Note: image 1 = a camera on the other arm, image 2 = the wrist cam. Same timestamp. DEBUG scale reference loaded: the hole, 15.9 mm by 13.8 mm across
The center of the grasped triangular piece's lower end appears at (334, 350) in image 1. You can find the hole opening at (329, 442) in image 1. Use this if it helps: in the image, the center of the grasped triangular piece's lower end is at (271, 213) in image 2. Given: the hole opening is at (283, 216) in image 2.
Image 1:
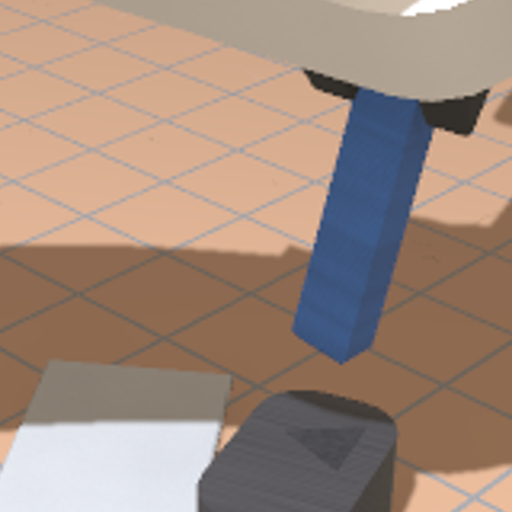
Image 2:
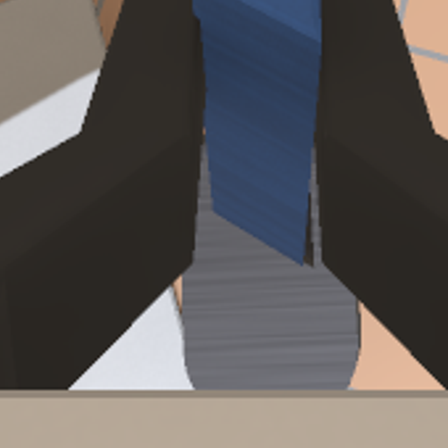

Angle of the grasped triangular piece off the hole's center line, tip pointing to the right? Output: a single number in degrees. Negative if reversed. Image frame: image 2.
-6
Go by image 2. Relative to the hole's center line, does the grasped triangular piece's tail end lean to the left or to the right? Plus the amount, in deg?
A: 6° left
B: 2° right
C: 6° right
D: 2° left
C
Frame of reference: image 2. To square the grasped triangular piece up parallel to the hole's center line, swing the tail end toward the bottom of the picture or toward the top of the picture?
down
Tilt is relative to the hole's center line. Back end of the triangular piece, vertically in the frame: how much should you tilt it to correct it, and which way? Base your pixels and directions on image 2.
17°, down
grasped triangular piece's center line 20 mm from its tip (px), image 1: (364, 244)
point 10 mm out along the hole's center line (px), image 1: (332, 397)
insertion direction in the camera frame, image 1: [-0.03, 0.82, 0.57]
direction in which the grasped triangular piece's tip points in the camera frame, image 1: [-0.24, 0.90, 0.36]
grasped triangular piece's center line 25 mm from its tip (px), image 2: (273, 148)
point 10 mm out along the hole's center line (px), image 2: (278, 214)
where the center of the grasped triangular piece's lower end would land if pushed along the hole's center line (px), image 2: (283, 216)
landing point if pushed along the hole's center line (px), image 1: (328, 442)
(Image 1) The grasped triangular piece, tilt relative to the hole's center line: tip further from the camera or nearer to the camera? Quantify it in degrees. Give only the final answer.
14° nearer
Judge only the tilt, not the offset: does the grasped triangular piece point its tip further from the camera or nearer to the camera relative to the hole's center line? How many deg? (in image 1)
14° nearer
